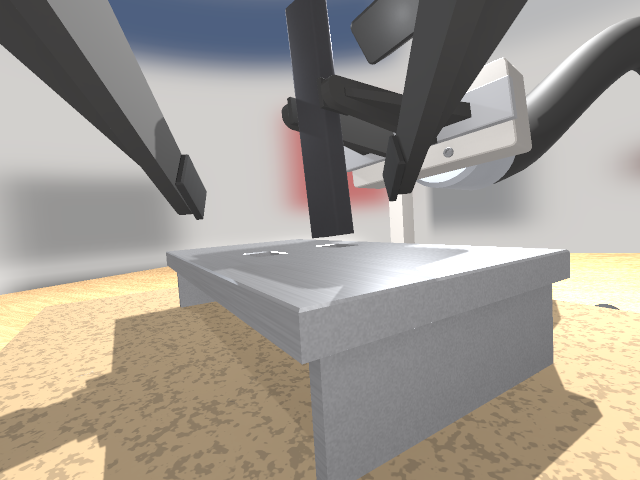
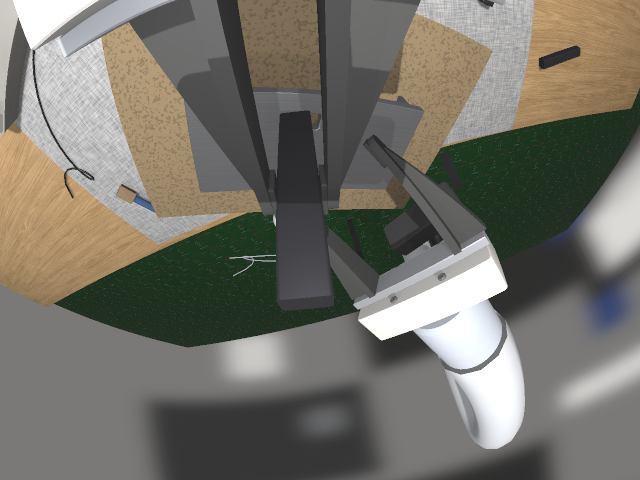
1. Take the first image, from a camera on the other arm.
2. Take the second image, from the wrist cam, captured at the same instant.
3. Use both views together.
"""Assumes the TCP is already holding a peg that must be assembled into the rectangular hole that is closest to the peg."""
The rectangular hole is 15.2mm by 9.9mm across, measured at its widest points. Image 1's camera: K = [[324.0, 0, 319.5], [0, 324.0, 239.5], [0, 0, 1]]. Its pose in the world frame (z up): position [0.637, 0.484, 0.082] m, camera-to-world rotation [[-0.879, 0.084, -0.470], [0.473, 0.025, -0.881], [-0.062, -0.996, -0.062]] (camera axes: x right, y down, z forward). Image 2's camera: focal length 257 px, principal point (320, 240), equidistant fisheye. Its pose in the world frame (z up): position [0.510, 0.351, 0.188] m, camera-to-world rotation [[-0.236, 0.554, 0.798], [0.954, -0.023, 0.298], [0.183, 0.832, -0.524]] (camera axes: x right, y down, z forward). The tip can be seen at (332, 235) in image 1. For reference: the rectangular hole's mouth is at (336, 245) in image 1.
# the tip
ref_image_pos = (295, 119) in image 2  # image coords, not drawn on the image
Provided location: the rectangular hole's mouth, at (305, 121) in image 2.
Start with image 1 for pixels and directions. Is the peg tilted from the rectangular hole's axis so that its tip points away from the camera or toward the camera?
toward

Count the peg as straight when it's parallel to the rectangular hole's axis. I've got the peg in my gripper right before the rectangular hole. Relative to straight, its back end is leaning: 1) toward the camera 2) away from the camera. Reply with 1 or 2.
2

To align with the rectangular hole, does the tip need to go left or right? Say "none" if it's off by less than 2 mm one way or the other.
none

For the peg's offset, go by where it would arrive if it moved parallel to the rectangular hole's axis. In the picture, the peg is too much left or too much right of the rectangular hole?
Too much left

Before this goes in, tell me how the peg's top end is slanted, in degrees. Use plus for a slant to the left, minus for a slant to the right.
+3.4°

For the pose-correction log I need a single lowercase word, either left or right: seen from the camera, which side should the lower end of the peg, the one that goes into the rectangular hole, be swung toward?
left

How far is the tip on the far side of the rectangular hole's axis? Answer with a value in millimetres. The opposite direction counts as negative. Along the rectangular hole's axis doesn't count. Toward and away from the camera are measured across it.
6

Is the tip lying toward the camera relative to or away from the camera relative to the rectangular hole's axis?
away

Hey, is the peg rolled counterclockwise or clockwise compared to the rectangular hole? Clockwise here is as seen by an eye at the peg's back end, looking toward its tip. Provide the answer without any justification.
counterclockwise

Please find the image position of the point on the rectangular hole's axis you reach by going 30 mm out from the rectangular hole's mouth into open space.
(331, 162)

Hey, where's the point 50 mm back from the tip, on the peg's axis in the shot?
(317, 107)

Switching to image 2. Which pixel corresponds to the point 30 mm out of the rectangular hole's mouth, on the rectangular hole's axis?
(315, 156)

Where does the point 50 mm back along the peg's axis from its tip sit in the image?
(299, 191)

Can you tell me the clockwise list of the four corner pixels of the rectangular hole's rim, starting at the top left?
(292, 112), (321, 114), (318, 129), (290, 128)

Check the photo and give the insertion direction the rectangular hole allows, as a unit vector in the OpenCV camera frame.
[-0.18, -0.83, 0.52]

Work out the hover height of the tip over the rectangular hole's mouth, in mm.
3 mm

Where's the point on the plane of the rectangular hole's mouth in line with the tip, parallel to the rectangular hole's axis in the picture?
(294, 116)

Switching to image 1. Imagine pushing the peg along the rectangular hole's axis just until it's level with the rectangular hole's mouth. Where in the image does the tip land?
(333, 244)

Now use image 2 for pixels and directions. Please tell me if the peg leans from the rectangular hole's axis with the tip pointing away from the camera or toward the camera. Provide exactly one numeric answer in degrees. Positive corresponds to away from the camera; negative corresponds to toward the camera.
1.3

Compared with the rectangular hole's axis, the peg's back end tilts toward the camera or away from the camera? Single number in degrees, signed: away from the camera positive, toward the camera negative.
-1.3

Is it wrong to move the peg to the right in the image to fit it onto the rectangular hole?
No

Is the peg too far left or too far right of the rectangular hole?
left

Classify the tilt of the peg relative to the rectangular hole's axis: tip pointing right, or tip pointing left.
right

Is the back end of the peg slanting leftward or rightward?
It slants leftward.
